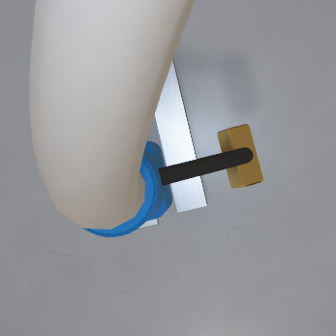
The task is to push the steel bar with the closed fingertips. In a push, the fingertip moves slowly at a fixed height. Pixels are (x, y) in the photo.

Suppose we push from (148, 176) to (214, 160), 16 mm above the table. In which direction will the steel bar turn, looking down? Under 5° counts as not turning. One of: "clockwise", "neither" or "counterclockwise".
counterclockwise
